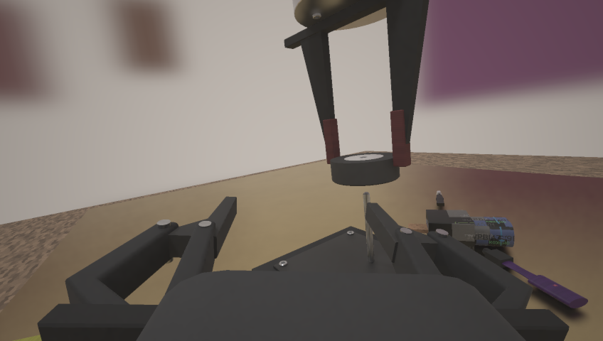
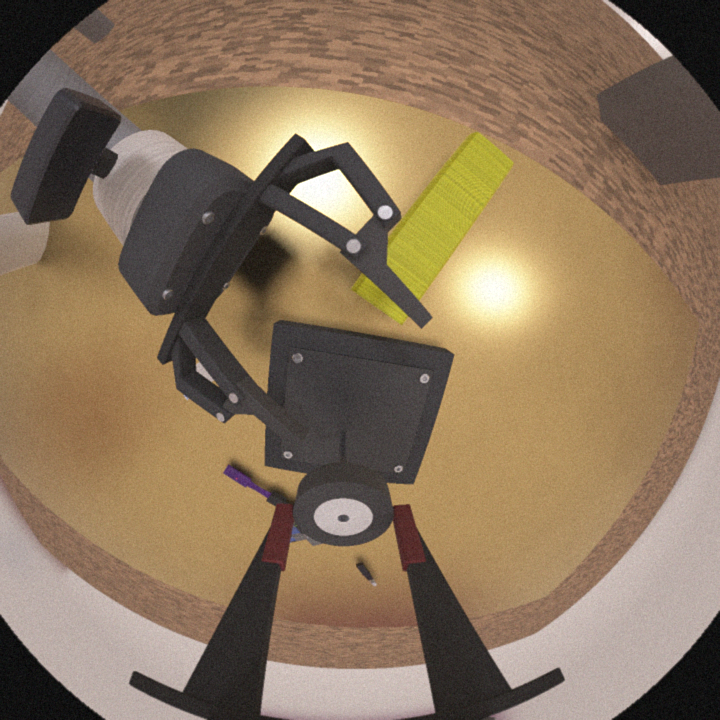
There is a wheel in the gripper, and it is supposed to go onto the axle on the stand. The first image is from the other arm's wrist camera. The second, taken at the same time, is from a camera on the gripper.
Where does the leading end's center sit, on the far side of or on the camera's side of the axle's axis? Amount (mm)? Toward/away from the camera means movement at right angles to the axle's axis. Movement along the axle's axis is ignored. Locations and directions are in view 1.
0 mm
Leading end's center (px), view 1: [365, 178]
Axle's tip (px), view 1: [366, 192]
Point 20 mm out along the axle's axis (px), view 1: [363, 162]
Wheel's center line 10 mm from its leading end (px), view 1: [363, 162]
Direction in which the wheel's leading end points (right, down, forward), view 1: [0.11, 0.98, 0.16]
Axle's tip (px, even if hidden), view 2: [343, 483]
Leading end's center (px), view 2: [343, 496]
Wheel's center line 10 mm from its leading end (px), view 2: [343, 512]
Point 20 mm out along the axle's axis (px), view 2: [343, 513]
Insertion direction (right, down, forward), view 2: [-0.05, -0.27, 0.96]
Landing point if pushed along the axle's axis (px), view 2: [343, 483]
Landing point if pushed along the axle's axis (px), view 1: [366, 192]
